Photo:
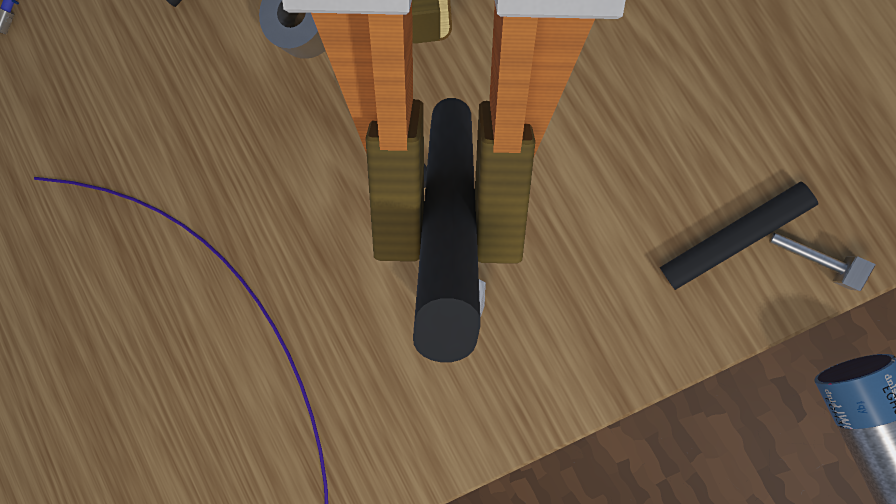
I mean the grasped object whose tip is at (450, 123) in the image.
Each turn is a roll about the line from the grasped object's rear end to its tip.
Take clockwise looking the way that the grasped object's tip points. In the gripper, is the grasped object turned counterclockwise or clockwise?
clockwise
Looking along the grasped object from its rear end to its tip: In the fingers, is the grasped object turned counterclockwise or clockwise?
clockwise
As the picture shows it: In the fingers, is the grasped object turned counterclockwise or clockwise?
clockwise
